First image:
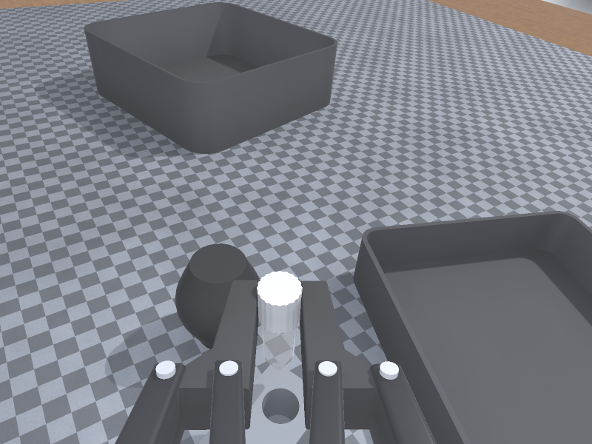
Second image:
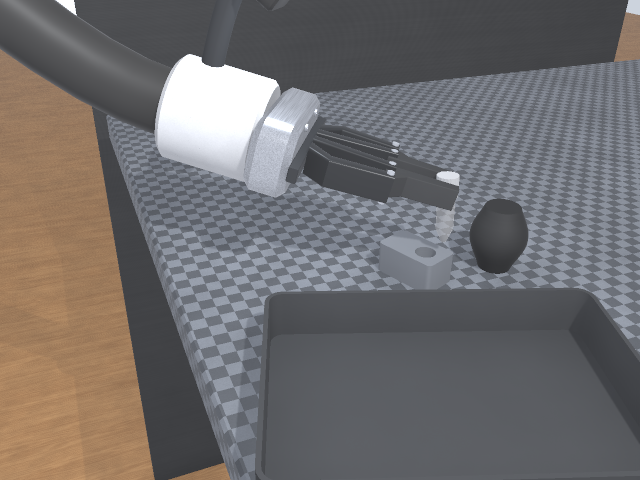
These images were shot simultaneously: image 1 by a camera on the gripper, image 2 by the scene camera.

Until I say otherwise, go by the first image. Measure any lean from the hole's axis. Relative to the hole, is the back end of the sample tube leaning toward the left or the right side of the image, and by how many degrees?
Toward the left side, 2 degrees
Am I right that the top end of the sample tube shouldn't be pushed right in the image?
No
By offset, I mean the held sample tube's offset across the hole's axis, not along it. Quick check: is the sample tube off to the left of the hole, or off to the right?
It's off to the left.
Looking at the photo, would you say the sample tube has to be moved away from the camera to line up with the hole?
No
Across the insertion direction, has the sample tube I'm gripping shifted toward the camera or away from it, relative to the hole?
It has shifted away from the camera.
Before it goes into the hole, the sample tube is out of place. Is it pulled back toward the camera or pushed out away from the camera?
Pushed out
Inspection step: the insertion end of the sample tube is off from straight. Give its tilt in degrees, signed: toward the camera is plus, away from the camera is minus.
-3°
